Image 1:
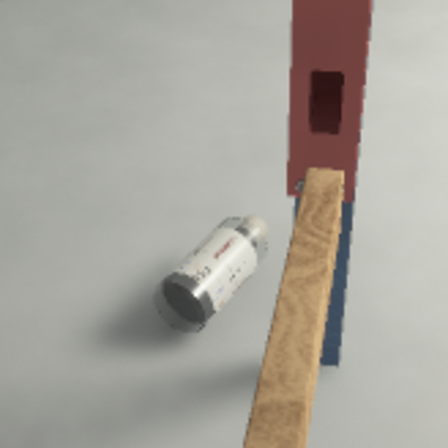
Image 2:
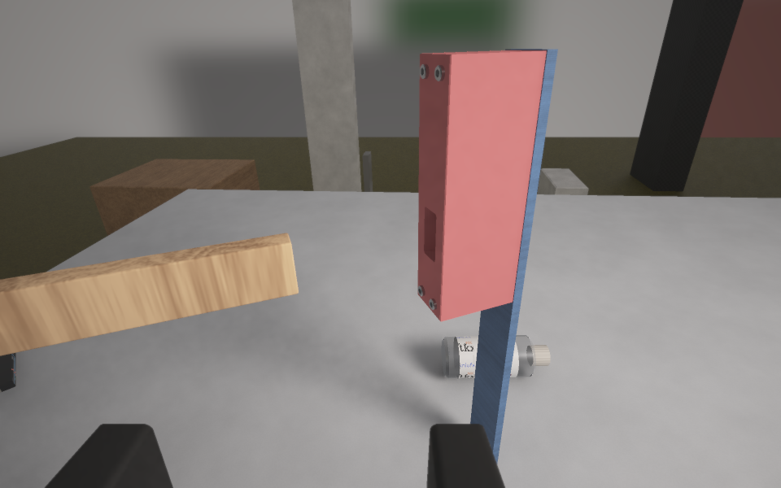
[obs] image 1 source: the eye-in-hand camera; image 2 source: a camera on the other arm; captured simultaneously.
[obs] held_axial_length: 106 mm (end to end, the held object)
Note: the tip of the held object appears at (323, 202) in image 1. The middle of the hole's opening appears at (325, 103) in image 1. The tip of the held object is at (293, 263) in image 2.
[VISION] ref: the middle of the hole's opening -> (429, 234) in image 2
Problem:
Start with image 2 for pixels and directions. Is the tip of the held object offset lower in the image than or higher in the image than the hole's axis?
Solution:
lower
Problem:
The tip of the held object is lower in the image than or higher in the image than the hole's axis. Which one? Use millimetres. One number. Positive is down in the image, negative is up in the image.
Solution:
1
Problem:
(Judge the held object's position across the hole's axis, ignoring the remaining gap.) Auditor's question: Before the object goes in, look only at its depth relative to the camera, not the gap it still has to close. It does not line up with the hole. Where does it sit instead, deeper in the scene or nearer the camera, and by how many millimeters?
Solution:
Nearer the camera, 4 mm
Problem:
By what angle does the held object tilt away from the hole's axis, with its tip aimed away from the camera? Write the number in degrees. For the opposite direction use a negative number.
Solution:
-1
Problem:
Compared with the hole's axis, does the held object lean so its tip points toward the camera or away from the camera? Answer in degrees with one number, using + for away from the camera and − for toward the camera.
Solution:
-1
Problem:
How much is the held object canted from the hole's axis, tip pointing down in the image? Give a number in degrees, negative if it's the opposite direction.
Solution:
1
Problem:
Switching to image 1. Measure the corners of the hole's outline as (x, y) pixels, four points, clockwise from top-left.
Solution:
(310, 70), (344, 72), (339, 134), (307, 132)
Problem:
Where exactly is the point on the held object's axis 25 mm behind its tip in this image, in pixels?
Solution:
(311, 264)
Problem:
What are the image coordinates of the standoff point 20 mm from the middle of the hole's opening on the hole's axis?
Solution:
(319, 136)
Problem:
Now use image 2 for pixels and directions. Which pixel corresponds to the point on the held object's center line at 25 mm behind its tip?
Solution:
(216, 277)
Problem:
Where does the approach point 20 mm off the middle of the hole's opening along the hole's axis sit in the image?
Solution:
(382, 243)
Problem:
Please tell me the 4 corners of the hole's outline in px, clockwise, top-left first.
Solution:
(424, 206), (436, 214), (434, 263), (423, 252)
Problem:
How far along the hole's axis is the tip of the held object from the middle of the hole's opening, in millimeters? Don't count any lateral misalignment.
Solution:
54 mm
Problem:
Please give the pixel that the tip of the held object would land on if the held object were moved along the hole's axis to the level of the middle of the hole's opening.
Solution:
(434, 235)
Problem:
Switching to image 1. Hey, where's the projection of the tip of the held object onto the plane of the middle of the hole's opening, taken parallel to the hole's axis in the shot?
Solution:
(338, 100)
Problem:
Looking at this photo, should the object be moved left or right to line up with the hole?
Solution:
It should be moved left.
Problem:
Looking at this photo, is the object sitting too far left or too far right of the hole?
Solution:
It's sitting too far right.
